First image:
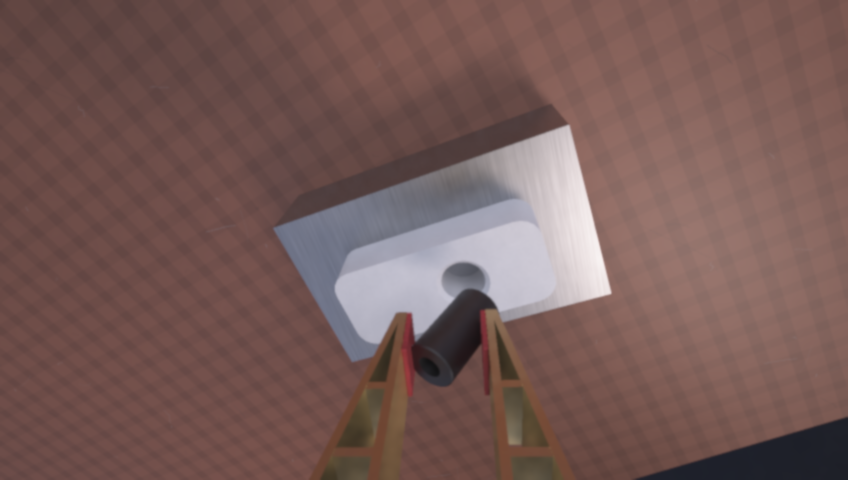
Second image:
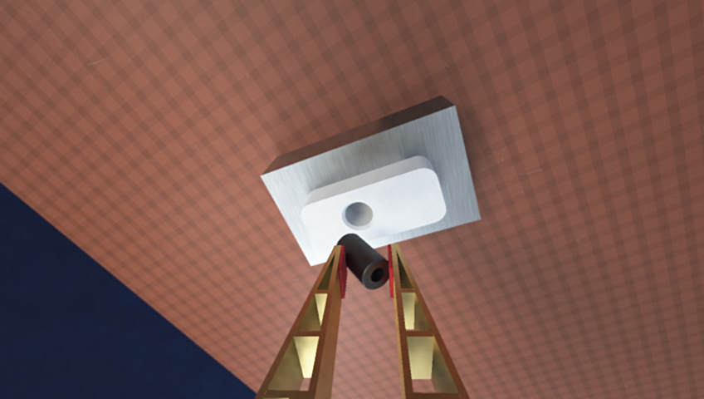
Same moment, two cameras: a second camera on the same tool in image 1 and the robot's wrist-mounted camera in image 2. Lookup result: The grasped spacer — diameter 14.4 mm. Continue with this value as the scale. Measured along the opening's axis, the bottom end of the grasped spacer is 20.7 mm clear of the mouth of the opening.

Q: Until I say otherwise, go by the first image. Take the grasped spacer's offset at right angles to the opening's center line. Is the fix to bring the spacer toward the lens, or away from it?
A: Away from the lens, 4.6 mm.

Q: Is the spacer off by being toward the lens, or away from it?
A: Toward the lens, 4.6 mm.

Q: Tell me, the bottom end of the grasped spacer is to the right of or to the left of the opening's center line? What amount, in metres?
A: 0.0044 m right

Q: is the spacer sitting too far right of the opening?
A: yes

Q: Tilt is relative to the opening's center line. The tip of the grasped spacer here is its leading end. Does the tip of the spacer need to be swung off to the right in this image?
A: No.

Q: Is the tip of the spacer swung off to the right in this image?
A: Yes.

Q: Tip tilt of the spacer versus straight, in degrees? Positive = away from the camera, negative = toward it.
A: -5°
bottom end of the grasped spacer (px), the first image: (478,308)
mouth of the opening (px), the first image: (463,283)
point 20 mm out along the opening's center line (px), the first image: (464,319)
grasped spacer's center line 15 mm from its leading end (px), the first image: (452,339)
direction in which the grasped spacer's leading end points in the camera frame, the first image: [0.56, -0.49, 0.67]
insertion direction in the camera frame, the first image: [0.06, -0.47, 0.88]
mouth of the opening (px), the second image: (358,216)
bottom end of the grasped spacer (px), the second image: (348,246)
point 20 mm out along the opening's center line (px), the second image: (357,237)
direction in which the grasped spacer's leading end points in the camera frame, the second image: [-0.46, -0.31, 0.84]
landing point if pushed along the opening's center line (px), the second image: (351,223)
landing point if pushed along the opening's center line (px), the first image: (475,272)

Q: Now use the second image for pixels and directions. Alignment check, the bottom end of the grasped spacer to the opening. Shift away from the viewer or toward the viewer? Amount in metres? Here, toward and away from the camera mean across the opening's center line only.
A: 0.0053 m toward

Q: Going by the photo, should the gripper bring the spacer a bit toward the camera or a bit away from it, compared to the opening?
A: A bit toward the camera, 5.3 mm.
